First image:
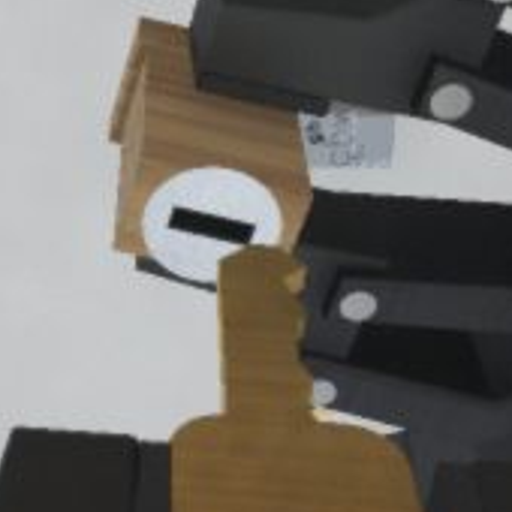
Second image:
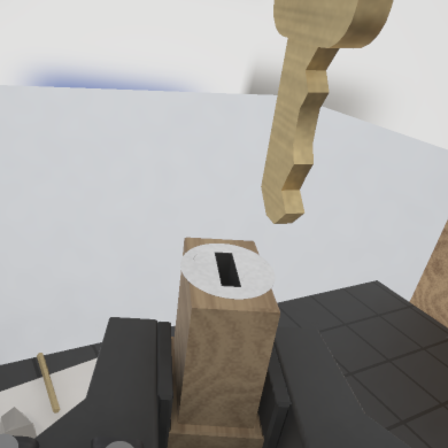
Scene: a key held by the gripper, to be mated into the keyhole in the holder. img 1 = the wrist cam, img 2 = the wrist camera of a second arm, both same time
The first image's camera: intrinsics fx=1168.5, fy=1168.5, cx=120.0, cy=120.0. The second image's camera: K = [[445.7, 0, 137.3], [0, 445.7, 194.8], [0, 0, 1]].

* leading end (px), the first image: (262, 255)
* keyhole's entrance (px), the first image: (211, 226)
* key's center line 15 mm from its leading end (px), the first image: (273, 359)
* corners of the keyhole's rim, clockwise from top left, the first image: (173, 204), (257, 224), (248, 246), (166, 227)
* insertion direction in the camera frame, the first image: [0.04, -0.50, 0.87]
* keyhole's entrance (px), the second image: (227, 268)
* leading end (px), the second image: (278, 219)
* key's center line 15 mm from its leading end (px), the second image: (300, 115)
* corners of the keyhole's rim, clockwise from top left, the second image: (214, 252), (232, 253), (241, 287), (221, 286)
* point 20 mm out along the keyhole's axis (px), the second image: (245, 150)
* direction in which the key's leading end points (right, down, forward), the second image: [-0.04, 0.90, 0.44]
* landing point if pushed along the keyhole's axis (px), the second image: (265, 283)
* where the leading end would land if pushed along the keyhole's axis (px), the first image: (255, 192)
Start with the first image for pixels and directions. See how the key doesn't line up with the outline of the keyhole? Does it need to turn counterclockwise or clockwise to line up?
clockwise
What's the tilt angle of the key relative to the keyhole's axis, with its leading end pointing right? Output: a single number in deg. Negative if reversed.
0.0
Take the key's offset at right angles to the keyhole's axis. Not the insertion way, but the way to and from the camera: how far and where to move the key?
3.9 mm farther from the camera
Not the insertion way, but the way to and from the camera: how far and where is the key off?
3.9 mm too close to the camera
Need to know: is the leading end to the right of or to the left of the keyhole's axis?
right
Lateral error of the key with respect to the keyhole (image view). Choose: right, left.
Right
